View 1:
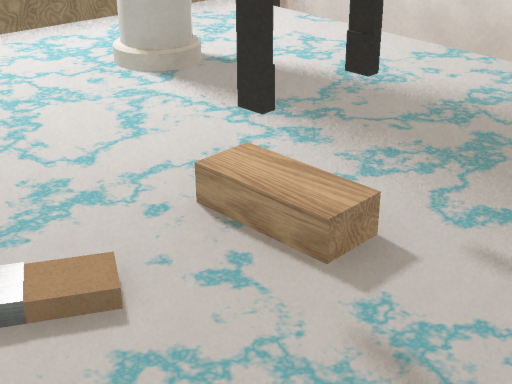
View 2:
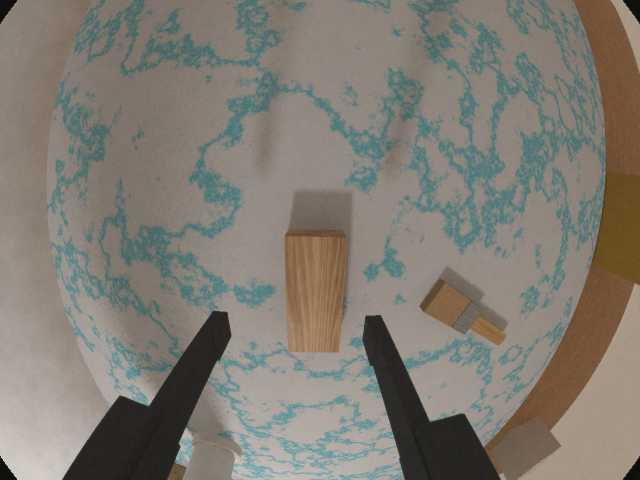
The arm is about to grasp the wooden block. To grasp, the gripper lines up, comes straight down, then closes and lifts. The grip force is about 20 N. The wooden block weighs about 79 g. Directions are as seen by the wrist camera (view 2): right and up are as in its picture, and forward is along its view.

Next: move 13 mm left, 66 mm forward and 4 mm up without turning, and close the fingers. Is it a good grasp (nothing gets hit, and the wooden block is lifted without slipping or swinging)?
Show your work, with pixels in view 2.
Open fingertips: (242, 293) and (334, 296)
Their height above the table: 15 mm
Way in: a finger hits the wooden block at (338, 293).
Answer: No
